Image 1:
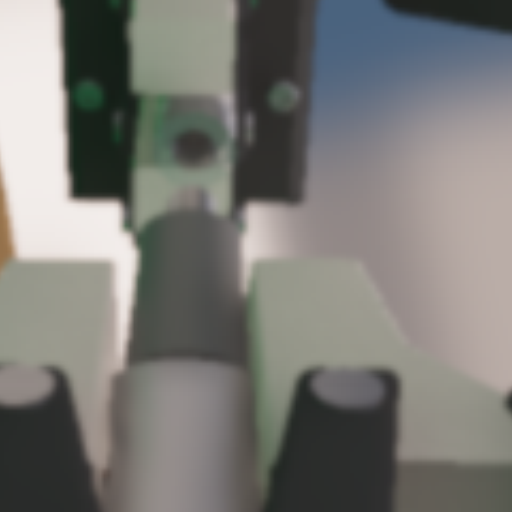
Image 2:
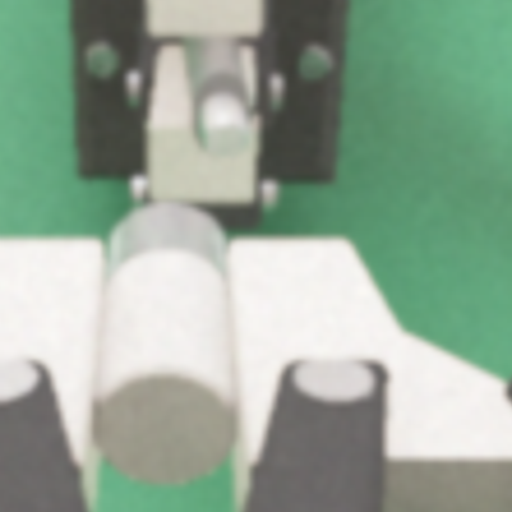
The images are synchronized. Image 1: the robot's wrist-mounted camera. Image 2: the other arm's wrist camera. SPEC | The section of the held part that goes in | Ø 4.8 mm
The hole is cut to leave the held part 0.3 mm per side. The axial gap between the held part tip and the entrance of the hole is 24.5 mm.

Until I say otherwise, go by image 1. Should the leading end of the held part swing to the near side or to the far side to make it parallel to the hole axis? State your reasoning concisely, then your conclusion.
Leading end at [191, 203]
30 mm back along its center line: [184, 396]
If it were straight, that would be at [189, 384]
The difference has a component of 12.3 px to the far side
At about 10.91 px/mm, that's 12.3 / 10.91 = 1.1 mm
Its tail end leans asin(1.1 / 30) = 2° that way, so its leading end points to the near side
=> far side
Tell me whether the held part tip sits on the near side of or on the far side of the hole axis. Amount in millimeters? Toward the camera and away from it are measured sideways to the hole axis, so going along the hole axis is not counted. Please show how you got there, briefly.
Image 1: leading end at [191, 203], hole at [194, 151]
Image 2: leading end at [226, 141], hole at [168, 257]
Let g be the gap along the axis, d the offset away from image 1's camera, and s the offset to the right in image 1
s ≈ -0.2 mm
In image 1 it looks 5.0 mm out along the axis: 0.41 g + 0.91 d = 5.0
In image 2 it looks 11.5 mm out along the axis: 0.47 g - 0.02 d + 0.88 s = 11.5
Solving: g = 24.6 mm, d = -5.6 mm
=> near side, 5.6 mm
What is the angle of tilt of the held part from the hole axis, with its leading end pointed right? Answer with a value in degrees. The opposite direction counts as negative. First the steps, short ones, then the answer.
Leading end at [191, 203]
30 mm back along its center line: [184, 396]
If it were straight, that would be at [189, 384]
The difference has a component of 4.6 px left
At about 13.26 px/mm, that's 4.6 / 13.26 = 0.3 mm
Its tail end leans asin(0.3 / 30) = 1° that way, so its leading end points right
=> 1
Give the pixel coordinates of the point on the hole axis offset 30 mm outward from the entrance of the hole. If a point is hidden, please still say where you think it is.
[192, 281]
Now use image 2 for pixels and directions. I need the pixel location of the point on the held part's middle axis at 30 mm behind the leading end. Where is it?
[209, 43]
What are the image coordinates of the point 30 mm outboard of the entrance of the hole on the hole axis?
[171, 117]
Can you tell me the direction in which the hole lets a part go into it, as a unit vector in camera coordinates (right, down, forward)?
[0.00, 0.51, -0.86]
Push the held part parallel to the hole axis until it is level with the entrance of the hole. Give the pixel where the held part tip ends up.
[234, 259]
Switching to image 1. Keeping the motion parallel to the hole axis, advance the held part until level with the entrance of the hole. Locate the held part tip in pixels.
[193, 107]
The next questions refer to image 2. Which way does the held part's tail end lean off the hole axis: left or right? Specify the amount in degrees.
left, 2°
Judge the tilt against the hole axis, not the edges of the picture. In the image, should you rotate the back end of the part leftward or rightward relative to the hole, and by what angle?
Rightward, 2°
